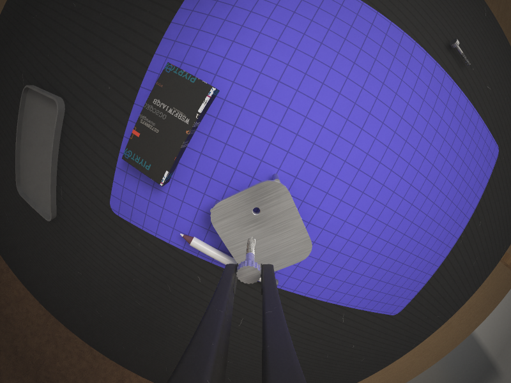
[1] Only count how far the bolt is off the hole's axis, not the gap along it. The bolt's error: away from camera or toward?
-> Away from the camera.

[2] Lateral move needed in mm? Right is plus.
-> 1.8 mm

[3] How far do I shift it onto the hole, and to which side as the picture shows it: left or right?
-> 1.8 mm to the right
